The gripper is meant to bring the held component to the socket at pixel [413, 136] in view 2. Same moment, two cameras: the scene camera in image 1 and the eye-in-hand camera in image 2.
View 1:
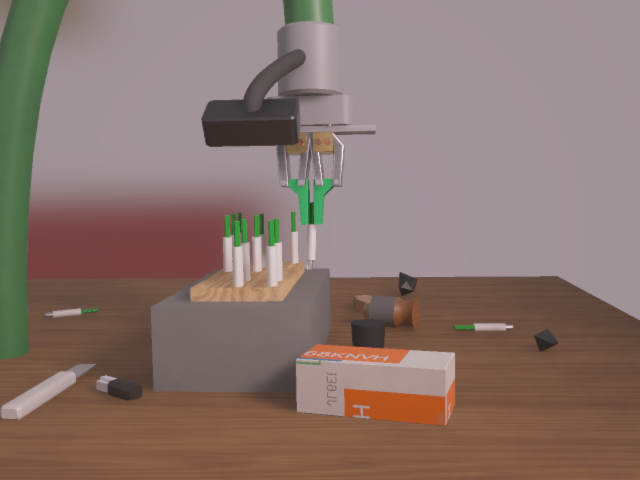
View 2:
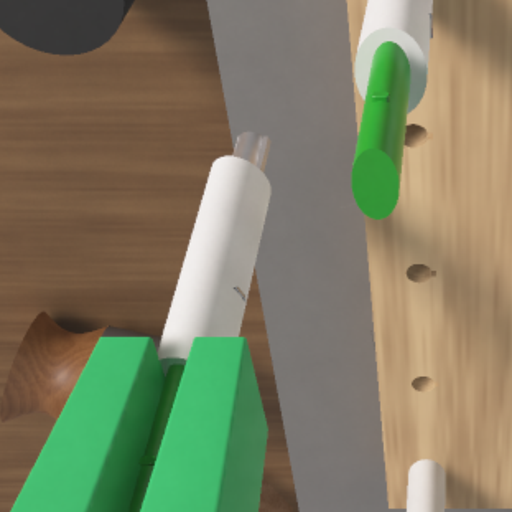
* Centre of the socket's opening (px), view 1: [282, 275]
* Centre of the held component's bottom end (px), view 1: [310, 269]
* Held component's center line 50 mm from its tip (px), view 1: [312, 212]
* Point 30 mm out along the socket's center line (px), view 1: [281, 240]
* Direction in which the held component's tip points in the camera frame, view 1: [-0.02, 0.99, -0.16]
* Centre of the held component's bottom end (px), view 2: [252, 140]
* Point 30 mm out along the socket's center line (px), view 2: [402, 267]
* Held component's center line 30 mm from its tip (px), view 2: [207, 314]
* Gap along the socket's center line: 5 mm
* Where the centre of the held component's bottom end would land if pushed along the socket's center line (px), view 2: [258, 123]
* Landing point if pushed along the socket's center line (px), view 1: [310, 275]
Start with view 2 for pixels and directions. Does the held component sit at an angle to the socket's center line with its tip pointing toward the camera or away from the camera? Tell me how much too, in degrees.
Toward, 13.7°
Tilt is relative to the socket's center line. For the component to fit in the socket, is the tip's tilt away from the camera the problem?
No
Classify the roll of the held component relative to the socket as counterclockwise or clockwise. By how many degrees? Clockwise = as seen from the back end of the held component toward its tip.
Counterclockwise, 12.5°
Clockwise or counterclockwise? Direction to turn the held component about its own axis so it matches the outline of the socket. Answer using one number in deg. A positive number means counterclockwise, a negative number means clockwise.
-12.5
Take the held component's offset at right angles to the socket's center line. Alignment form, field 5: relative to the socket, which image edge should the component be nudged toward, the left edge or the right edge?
Right edge
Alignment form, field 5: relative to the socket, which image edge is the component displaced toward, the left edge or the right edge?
Left edge
